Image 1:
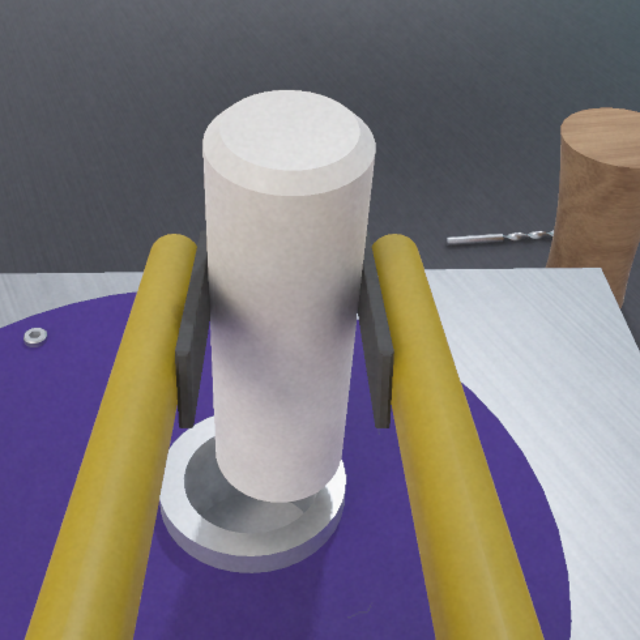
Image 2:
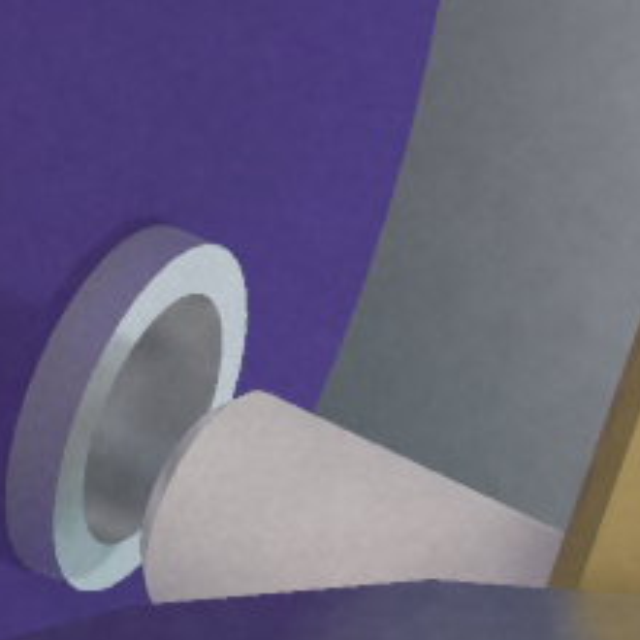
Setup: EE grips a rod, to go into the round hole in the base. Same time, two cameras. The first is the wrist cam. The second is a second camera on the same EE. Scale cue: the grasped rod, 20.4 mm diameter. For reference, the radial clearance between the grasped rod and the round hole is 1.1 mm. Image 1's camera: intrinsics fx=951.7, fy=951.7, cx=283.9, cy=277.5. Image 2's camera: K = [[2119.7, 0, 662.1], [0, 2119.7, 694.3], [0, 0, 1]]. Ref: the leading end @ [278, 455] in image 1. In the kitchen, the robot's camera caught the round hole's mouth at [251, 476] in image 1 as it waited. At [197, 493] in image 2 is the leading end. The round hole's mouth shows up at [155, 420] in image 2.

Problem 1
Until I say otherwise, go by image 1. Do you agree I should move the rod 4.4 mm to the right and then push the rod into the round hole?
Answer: No. That move goes the wrong way. Tilt the rod's rear end 5° further from the camera, pivoting on its leading end. Shift the rod 4.4 mm to the left. Then guide it straight in.

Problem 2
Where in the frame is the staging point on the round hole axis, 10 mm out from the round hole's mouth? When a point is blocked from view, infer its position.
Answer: [251, 435]

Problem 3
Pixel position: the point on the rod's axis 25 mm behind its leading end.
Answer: [282, 352]

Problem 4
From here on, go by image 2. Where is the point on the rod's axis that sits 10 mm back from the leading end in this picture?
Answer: [298, 542]

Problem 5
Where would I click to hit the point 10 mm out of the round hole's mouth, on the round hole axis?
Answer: [261, 466]

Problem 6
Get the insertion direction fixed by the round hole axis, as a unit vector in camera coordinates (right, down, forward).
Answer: [-0.91, -0.39, 0.11]

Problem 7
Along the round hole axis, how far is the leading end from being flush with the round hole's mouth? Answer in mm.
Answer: 5.4 mm

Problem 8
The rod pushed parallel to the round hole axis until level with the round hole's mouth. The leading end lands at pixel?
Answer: [141, 469]

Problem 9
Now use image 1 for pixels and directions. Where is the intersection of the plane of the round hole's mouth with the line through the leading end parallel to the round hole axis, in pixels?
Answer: [278, 477]

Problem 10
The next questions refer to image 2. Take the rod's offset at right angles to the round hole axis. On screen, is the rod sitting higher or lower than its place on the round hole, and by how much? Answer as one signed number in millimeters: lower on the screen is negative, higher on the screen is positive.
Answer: -4.2 mm

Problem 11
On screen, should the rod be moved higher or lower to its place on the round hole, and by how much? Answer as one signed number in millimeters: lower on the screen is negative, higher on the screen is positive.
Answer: +4.2 mm
